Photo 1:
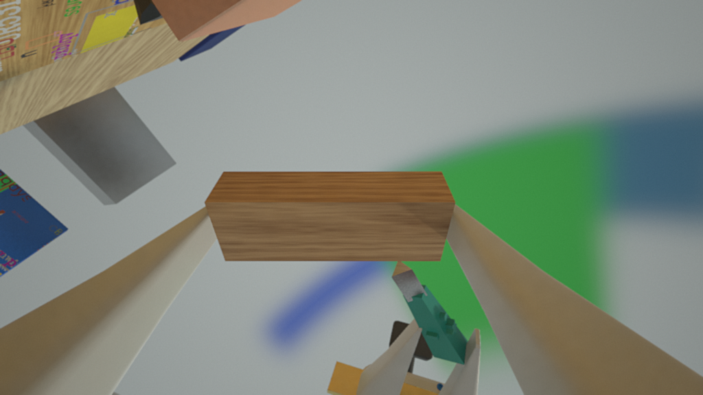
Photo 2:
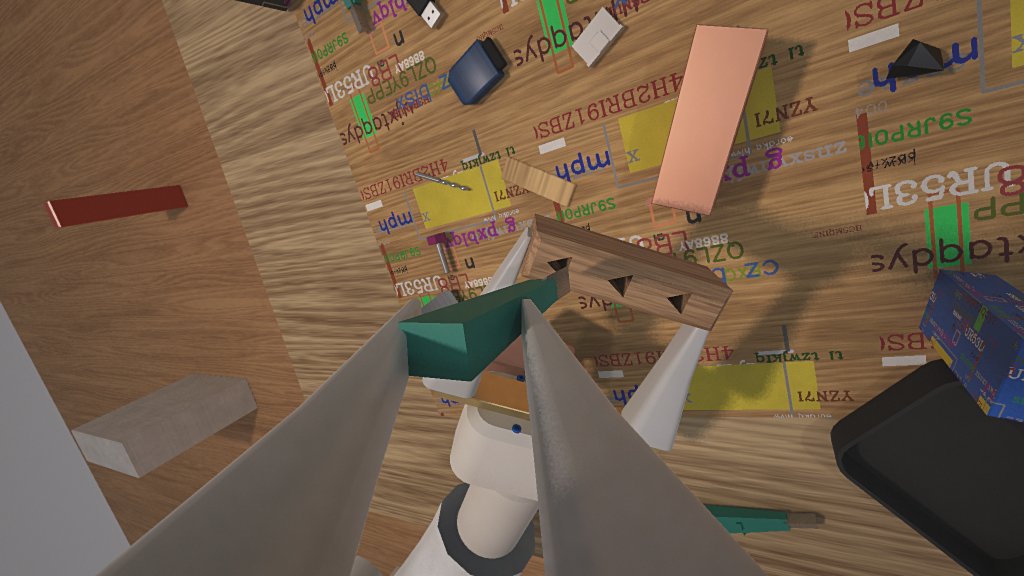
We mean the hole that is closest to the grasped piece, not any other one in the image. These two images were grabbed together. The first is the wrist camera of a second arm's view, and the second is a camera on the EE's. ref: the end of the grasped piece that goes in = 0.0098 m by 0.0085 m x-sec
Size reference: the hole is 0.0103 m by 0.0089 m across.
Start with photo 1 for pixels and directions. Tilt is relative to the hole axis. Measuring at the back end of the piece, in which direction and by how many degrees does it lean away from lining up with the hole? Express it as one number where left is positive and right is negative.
-26°

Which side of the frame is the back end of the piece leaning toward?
Right

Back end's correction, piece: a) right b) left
b
